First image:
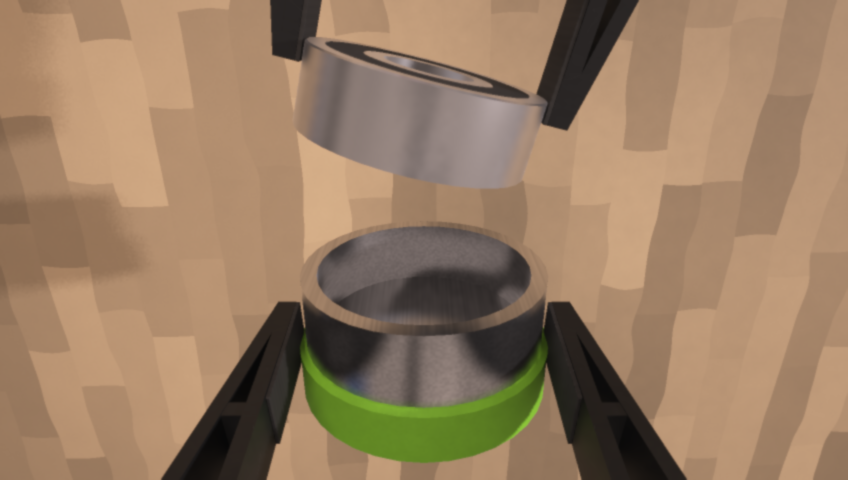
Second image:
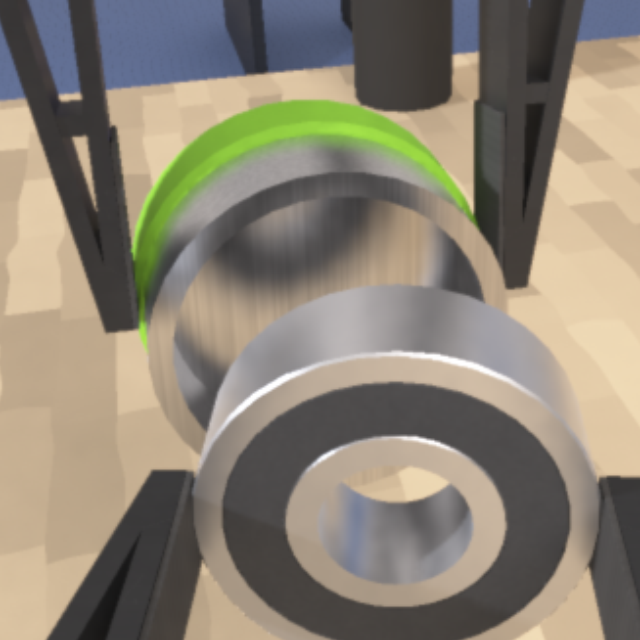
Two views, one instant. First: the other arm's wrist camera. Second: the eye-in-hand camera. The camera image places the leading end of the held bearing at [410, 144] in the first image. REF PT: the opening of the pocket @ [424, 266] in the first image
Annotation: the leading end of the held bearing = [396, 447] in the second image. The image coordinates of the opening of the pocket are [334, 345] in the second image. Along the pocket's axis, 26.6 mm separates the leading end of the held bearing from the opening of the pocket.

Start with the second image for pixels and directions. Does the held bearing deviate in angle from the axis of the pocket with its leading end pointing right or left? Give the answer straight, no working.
Right

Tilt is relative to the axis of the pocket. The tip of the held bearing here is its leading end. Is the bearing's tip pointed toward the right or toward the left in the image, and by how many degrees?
Toward the right, 14°
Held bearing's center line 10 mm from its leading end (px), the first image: [423, 92]
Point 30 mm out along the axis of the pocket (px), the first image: [424, 126]
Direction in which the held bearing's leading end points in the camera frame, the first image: [-0.24, 0.89, 0.38]
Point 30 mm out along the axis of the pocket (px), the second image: [381, 470]
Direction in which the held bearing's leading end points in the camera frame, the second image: [0.02, -0.51, 0.86]
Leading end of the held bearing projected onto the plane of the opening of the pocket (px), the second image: [352, 340]
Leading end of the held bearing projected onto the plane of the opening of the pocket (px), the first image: [411, 267]
